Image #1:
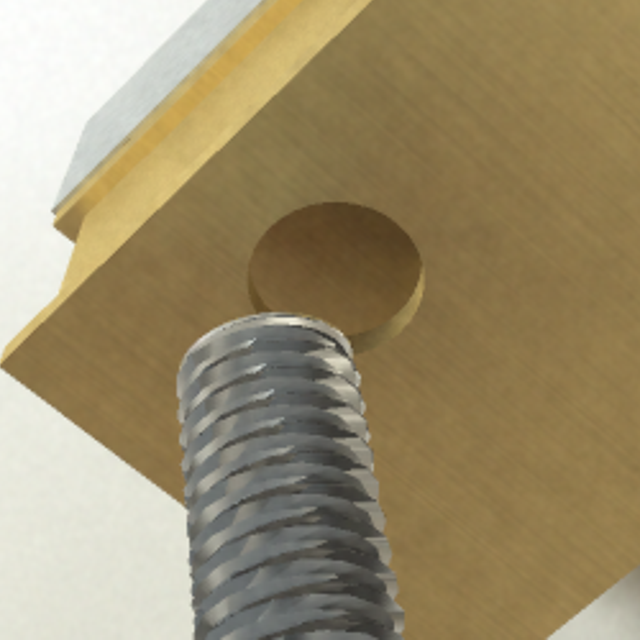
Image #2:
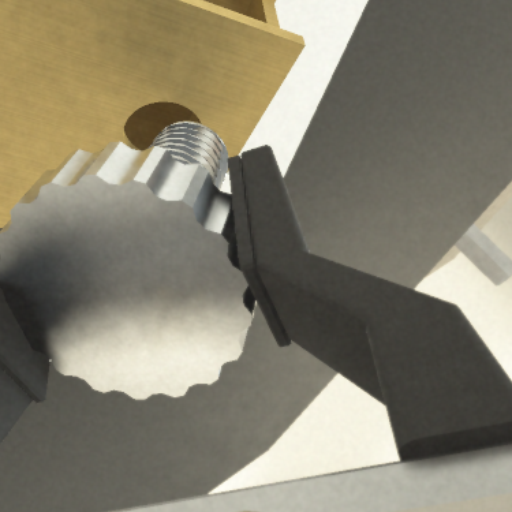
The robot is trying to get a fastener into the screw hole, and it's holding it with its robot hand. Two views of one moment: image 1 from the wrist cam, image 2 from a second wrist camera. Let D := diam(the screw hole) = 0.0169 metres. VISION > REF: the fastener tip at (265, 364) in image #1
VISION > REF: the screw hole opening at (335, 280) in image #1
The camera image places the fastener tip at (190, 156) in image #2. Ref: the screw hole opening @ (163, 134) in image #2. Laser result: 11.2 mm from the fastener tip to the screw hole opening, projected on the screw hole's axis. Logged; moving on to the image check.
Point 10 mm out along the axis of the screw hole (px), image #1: (335, 344)
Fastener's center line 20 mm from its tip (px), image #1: (294, 591)
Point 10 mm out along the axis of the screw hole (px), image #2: (163, 165)
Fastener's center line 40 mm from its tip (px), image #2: (132, 267)
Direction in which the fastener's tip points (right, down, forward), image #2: [0.26, -0.50, 0.83]
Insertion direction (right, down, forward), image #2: [0.00, -0.72, 0.70]
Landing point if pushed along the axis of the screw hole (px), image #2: (188, 121)
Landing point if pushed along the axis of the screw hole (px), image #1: (271, 291)
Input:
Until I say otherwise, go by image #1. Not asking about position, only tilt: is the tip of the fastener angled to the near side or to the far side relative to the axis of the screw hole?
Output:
Near side
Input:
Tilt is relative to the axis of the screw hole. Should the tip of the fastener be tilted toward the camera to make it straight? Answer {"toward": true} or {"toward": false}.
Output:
{"toward": false}
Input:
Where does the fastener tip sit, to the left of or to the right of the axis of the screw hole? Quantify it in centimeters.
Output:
Left, 0.60 cm
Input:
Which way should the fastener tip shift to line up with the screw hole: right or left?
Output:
Right
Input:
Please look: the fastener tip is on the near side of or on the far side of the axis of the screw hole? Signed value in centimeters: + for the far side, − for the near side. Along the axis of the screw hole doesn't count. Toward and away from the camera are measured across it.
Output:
0.14
